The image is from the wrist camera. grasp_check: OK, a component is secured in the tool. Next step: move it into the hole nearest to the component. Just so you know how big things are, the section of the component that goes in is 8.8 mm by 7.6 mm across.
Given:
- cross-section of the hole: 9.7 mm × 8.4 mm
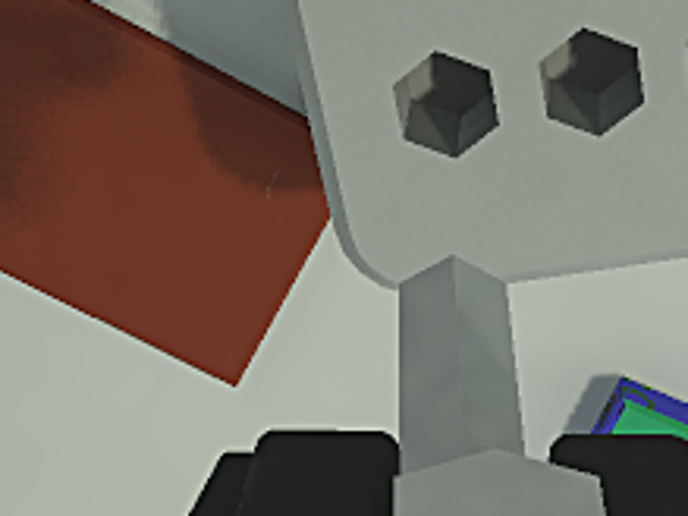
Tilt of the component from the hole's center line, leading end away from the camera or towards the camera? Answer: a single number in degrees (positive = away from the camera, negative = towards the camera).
0.8

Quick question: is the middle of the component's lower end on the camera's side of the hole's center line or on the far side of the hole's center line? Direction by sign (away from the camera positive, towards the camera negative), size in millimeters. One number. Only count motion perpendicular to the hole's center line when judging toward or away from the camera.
3

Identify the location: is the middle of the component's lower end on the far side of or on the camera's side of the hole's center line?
far side

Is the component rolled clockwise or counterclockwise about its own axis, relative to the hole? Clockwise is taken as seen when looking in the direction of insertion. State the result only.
clockwise

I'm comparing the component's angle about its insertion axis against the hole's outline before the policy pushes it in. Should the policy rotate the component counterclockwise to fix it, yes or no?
Yes.

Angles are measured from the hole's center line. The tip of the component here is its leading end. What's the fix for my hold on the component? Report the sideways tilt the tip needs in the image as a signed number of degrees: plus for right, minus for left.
3.8°

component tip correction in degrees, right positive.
3.8

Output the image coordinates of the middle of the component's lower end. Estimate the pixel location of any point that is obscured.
[452, 308]

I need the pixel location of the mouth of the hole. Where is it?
[446, 105]

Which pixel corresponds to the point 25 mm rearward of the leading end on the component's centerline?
[461, 483]

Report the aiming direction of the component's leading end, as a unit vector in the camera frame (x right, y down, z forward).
[-0.05, -0.53, 0.85]

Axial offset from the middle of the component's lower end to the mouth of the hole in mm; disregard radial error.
34 mm

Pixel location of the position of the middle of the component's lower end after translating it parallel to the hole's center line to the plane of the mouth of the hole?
[470, 139]
